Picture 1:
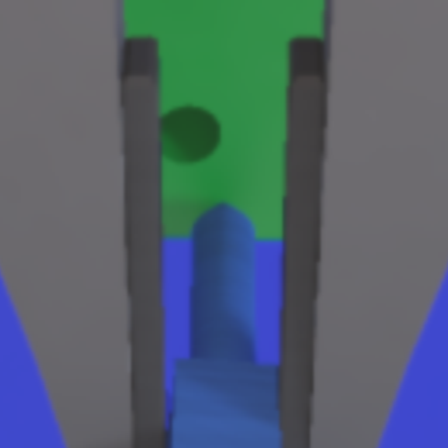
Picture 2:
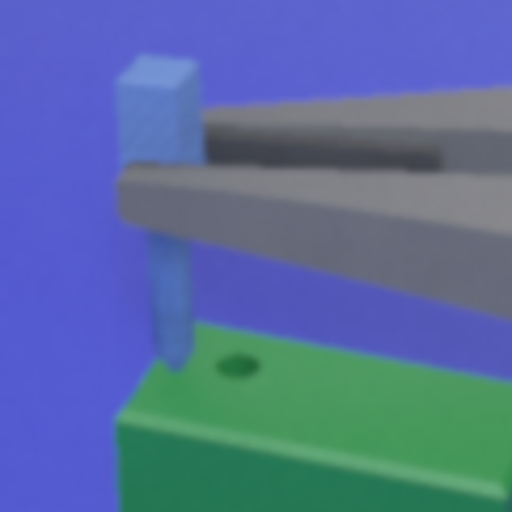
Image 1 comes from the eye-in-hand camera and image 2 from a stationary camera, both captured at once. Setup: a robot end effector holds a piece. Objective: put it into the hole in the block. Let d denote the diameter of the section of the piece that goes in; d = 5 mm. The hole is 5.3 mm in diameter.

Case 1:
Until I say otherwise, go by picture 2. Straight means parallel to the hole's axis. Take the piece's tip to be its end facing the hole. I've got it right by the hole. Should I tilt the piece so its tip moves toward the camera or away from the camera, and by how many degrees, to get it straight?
Tip away from the camera, 6°
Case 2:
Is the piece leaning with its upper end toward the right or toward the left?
Its upper end is leaning toward the left.
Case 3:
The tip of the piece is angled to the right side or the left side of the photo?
It is angled to the right side.
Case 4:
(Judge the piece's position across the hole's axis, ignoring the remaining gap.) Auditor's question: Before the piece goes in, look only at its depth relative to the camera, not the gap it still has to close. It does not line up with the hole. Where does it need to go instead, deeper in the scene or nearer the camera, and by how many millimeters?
Deeper in the scene, 1 mm
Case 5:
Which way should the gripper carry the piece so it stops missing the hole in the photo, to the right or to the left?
It should carry it to the right.
